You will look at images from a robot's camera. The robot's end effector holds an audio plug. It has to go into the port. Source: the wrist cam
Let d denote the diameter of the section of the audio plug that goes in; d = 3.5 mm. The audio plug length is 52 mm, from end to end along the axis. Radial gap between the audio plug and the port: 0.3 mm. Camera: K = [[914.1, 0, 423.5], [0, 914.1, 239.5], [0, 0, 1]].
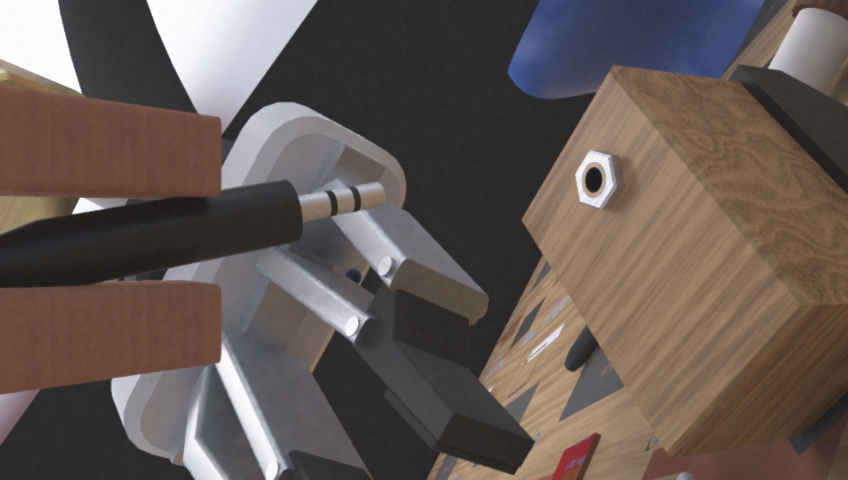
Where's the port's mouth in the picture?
(593, 180)
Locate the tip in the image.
(381, 193)
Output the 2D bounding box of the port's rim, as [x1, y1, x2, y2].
[585, 167, 602, 192]
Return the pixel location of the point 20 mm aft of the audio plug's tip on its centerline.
(246, 218)
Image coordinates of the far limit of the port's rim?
(585, 179)
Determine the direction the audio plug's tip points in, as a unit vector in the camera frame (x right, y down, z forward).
[0.85, -0.19, 0.49]
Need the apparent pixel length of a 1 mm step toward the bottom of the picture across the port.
6.3
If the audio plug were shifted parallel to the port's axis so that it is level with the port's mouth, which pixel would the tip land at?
(591, 200)
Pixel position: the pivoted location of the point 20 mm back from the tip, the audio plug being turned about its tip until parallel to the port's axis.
(244, 189)
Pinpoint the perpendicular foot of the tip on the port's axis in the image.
(383, 170)
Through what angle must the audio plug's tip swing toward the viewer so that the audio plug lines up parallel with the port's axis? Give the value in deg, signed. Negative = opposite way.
0
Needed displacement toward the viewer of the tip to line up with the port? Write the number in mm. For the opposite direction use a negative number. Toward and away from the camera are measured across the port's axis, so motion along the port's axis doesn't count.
0
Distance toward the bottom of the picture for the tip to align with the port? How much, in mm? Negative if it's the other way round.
-3
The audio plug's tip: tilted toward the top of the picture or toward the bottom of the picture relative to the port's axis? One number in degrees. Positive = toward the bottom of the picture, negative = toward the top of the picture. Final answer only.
-11
